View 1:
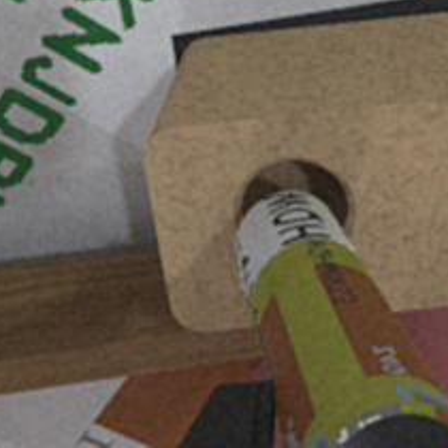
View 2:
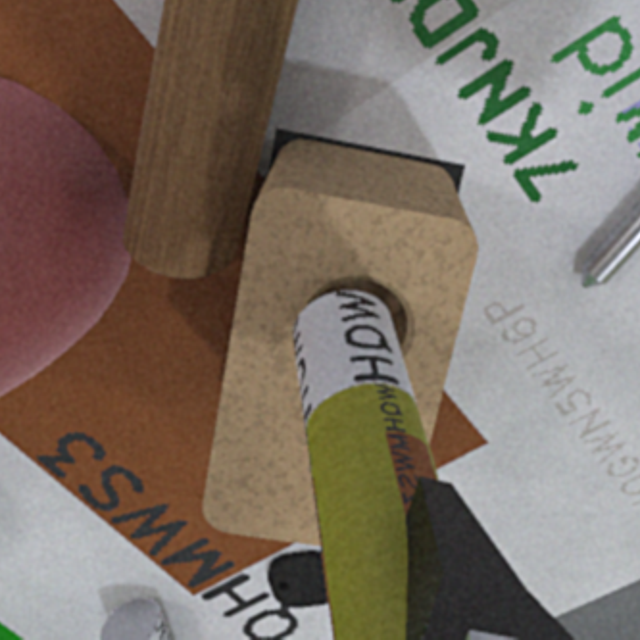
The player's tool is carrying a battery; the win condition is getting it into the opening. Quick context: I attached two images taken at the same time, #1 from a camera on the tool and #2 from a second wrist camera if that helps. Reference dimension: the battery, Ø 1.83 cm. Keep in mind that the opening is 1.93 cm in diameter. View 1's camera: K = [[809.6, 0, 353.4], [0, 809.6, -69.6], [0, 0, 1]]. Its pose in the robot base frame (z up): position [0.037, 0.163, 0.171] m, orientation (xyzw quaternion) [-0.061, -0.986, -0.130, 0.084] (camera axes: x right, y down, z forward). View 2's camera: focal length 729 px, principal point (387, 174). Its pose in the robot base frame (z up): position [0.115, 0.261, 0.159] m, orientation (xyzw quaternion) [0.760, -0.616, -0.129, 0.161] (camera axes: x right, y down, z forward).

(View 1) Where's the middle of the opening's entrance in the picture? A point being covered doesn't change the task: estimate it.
(294, 212)
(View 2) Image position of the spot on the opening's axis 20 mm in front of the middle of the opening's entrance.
(356, 385)
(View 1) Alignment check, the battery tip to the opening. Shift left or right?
Right
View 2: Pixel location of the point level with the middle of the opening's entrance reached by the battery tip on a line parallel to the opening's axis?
(342, 318)
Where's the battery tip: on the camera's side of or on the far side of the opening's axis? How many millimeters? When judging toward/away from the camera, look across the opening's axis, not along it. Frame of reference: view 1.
3.5 mm to the far side
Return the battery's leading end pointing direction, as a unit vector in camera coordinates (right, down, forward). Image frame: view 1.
[-0.25, -0.01, 0.97]
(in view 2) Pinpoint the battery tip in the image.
(342, 327)
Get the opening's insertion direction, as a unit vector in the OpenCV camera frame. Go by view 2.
[-0.03, -0.26, 0.96]
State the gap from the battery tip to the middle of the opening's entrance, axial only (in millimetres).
3.9
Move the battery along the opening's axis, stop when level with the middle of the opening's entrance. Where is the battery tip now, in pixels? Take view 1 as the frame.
(288, 228)
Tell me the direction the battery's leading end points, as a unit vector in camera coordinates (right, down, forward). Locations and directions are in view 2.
[-0.20, -0.52, 0.83]
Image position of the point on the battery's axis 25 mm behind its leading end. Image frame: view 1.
(315, 308)
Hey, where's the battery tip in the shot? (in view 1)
(287, 242)
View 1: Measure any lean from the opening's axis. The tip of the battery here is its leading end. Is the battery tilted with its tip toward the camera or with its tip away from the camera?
It's tilted 16° with its tip away from the camera.
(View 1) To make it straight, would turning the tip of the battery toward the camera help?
Yes
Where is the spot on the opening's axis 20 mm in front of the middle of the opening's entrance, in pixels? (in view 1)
(290, 289)
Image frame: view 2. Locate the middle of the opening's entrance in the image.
(357, 328)
